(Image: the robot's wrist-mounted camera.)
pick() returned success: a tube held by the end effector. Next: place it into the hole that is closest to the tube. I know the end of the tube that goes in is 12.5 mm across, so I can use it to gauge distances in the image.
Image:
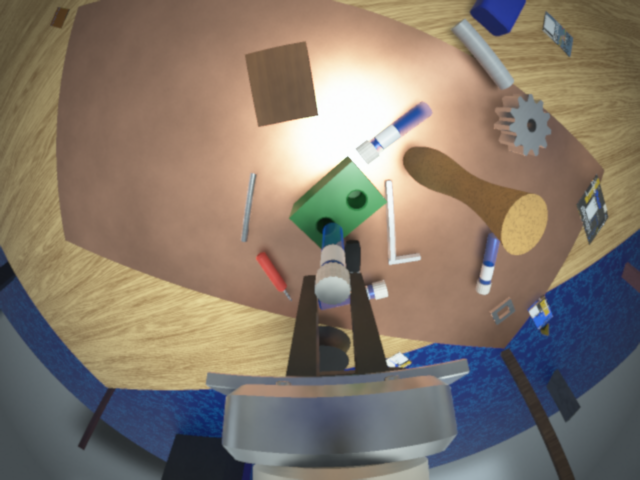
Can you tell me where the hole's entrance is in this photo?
(325, 226)
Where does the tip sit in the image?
(332, 231)
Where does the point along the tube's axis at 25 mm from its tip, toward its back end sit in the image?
(332, 249)
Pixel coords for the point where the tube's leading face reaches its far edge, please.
(333, 239)
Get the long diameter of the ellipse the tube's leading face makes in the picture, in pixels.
17
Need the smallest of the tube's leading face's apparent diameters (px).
16
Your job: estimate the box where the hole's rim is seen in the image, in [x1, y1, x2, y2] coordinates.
[316, 218, 335, 235]
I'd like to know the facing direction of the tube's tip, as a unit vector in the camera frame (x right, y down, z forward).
[0.05, -0.44, 0.90]
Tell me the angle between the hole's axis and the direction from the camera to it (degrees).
23
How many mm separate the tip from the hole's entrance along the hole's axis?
12 mm
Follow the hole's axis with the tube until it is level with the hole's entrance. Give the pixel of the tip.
(332, 224)
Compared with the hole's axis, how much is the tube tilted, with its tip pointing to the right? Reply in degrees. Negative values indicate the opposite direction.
+2
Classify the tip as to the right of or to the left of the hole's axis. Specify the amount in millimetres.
5 mm right
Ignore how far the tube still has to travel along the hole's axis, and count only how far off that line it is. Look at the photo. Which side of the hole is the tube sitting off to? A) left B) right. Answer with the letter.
B
